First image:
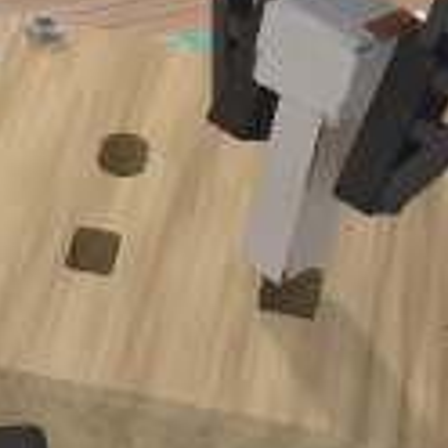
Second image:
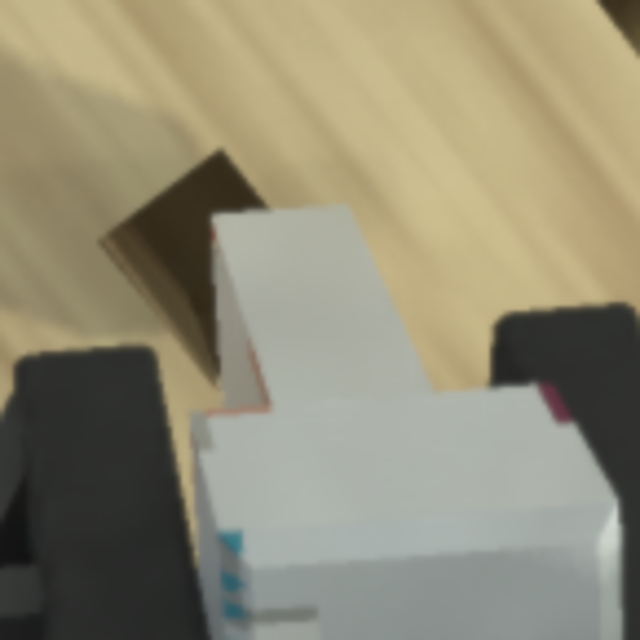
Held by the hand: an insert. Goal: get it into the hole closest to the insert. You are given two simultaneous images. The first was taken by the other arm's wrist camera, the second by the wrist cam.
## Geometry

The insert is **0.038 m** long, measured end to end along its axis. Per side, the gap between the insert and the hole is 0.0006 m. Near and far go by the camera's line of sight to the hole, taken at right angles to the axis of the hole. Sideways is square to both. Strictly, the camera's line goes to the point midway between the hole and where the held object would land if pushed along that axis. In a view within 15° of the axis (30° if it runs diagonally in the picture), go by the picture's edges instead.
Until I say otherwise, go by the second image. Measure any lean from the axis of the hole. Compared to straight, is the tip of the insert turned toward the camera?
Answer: Yes
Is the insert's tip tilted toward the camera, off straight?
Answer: Yes.
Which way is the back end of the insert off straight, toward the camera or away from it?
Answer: Away from the camera, by 3°.
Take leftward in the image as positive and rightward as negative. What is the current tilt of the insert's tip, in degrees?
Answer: -2°
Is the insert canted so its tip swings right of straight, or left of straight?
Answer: Right
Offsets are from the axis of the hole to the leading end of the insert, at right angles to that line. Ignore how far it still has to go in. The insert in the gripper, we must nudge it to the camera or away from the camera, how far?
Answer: To the camera, 1.3 mm.
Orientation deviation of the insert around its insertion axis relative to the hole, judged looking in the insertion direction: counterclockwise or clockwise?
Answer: clockwise
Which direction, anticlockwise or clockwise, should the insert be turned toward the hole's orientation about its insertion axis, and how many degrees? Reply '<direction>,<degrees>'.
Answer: anticlockwise,33
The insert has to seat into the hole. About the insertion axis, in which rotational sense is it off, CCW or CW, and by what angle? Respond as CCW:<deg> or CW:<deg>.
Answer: CW:33
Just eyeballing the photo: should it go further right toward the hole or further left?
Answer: It should go further left.
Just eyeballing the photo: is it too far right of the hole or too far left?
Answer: It's too far right.
